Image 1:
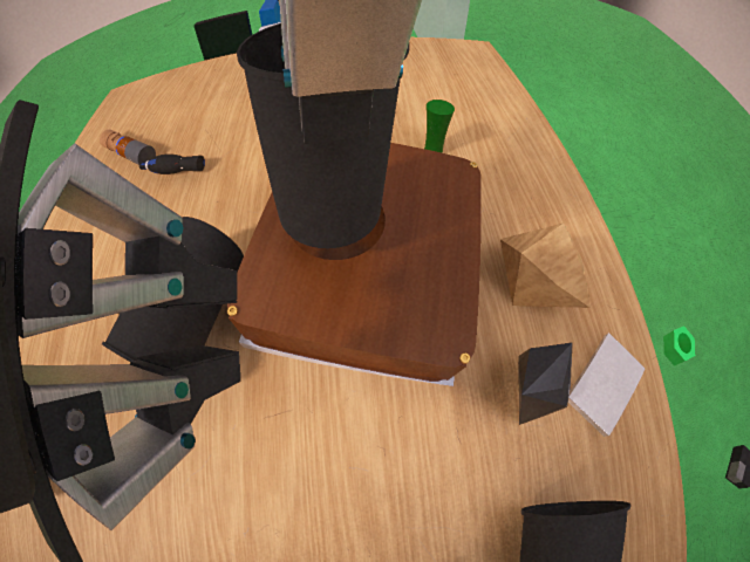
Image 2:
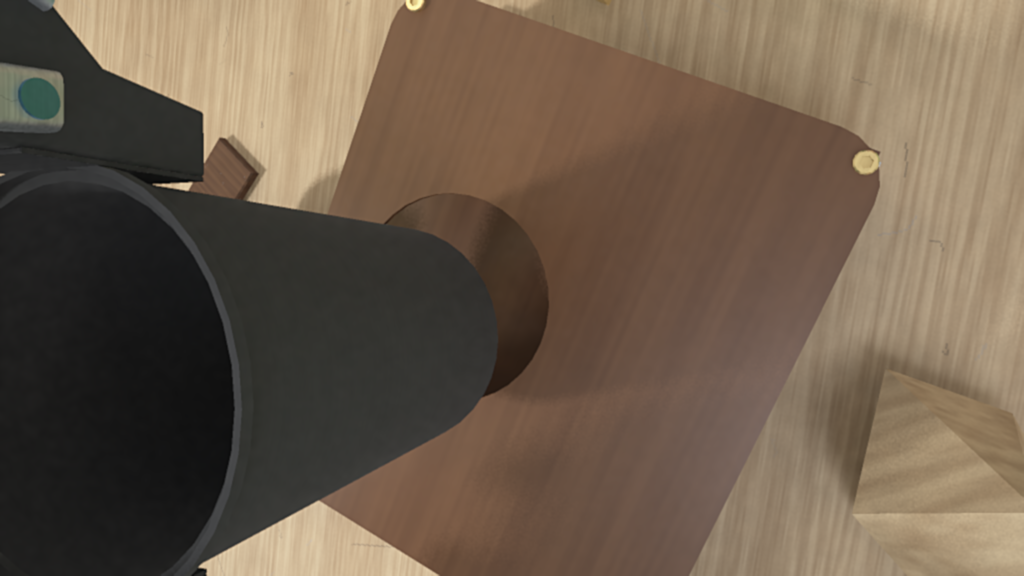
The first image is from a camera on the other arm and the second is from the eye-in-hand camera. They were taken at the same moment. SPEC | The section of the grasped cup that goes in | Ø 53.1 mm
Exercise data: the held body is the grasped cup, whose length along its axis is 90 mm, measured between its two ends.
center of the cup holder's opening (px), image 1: (336, 217)
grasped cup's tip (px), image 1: (329, 207)
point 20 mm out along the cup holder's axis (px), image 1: (335, 195)
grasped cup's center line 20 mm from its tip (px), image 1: (327, 179)
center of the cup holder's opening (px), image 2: (448, 298)
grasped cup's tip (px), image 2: (398, 335)
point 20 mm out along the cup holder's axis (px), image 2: (414, 305)
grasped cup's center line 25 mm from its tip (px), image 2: (341, 344)
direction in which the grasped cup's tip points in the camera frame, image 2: [0.35, -0.02, 0.94]
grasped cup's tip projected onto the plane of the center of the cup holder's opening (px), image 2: (434, 325)
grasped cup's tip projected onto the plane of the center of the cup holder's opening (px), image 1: (330, 229)
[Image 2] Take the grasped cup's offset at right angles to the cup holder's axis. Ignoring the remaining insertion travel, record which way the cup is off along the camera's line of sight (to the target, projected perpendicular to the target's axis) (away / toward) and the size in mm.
Away, 6.2 mm
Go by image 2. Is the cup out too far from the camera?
Yes
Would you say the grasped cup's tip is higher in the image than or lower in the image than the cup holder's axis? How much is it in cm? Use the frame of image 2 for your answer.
lower, 0.62 cm
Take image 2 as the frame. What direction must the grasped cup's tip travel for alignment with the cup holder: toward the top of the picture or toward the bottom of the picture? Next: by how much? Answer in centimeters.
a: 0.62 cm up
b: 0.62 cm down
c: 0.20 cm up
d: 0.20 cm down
a
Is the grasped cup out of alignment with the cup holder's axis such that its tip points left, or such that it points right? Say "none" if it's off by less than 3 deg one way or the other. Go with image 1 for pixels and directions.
none
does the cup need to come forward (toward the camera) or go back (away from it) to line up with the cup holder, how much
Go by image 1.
back, 8.0 mm
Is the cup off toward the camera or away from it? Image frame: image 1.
toward
